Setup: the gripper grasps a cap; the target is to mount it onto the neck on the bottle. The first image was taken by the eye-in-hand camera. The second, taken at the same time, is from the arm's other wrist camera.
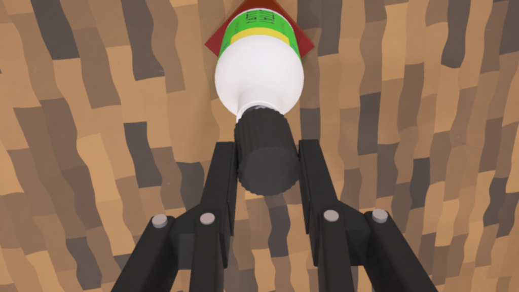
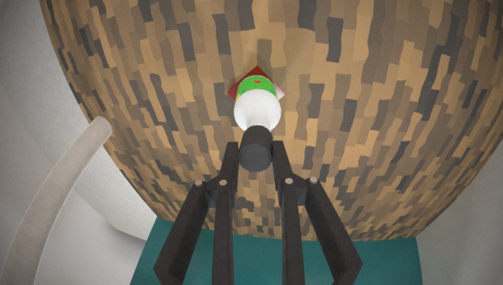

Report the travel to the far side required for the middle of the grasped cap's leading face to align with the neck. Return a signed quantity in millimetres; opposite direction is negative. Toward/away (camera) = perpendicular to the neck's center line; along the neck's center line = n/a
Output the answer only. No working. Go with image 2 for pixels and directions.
+1.3
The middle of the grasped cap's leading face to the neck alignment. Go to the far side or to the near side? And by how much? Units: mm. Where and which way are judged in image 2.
far side, 1.3 mm
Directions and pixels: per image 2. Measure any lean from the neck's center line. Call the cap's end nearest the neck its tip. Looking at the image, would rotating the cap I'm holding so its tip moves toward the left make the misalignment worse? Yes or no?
No
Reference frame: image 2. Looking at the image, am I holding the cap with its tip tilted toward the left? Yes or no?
No
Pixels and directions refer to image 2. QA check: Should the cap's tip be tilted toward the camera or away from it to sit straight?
The tip should be tilted 2° toward the camera.
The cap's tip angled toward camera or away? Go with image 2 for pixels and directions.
away
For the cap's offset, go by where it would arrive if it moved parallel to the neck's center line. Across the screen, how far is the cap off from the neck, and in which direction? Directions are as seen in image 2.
1.3 mm to the left
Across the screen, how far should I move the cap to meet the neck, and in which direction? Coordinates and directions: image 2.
1.3 mm to the right
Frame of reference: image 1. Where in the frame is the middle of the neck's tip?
(259, 121)
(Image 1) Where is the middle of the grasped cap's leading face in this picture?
(261, 131)
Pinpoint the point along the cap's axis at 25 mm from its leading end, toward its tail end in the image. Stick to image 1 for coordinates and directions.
(268, 164)
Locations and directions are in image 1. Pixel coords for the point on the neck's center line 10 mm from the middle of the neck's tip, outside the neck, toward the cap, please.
(259, 132)
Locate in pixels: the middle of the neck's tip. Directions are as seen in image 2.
(258, 135)
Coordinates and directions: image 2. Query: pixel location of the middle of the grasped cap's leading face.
(257, 138)
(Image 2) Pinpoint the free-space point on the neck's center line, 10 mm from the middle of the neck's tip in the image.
(259, 141)
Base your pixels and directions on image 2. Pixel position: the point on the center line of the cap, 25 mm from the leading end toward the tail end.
(255, 155)
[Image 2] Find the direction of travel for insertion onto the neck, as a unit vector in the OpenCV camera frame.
[0.00, -0.56, 0.83]
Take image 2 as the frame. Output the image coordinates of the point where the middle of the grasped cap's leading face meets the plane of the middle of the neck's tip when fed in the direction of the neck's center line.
(257, 133)
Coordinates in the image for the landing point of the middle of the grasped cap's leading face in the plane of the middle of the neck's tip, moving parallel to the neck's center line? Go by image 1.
(261, 123)
